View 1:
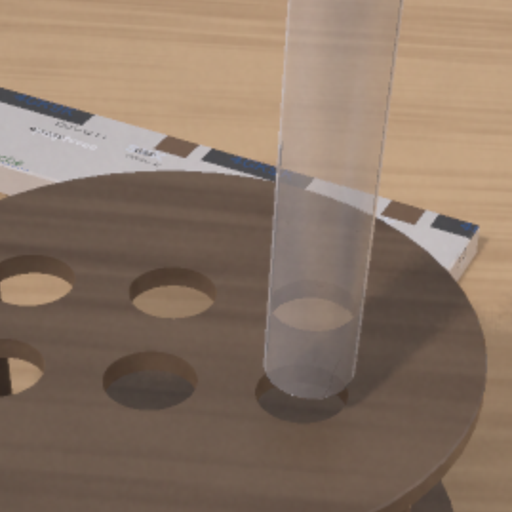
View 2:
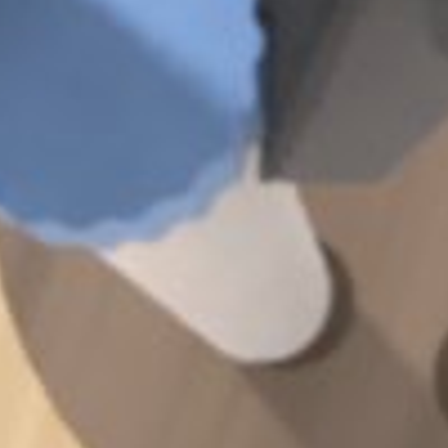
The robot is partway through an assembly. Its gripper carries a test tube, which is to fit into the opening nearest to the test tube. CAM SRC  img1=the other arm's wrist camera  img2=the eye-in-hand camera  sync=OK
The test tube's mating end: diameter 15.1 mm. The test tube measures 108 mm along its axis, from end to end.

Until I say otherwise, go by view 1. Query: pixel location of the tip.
(309, 369)
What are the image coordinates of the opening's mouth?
(301, 393)
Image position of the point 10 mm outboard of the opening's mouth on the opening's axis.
(304, 346)
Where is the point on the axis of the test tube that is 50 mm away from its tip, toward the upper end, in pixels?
(333, 121)
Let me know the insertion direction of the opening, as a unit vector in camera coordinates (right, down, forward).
[-0.11, 0.75, 0.65]
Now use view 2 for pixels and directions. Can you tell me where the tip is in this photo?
(260, 292)
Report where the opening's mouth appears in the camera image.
(285, 299)
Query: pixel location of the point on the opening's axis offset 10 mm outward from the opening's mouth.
(290, 289)
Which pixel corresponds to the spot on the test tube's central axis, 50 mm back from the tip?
(207, 222)
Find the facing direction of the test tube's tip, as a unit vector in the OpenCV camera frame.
[0.20, 0.15, 0.97]
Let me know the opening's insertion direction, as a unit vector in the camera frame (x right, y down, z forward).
[0.08, 0.15, 0.99]
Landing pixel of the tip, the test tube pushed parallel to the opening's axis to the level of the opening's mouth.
(257, 300)
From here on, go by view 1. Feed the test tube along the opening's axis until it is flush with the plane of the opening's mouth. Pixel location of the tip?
(307, 404)
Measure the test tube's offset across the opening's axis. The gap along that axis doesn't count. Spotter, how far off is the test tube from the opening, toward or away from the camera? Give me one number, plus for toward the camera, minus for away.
+3.0 mm
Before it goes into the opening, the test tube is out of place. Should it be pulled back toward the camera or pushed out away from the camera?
Pushed out
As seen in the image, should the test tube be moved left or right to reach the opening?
Left
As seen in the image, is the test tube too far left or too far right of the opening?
Too far right
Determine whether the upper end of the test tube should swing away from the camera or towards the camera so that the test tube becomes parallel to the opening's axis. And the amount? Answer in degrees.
away, 6.9°
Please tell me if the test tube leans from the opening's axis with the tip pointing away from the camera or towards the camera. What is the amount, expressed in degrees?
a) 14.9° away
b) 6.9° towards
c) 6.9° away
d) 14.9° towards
c
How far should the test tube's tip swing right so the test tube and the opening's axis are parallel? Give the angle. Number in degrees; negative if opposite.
1.9
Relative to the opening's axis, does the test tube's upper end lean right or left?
right
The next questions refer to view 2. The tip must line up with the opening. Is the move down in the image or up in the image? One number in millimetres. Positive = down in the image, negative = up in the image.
-0.1
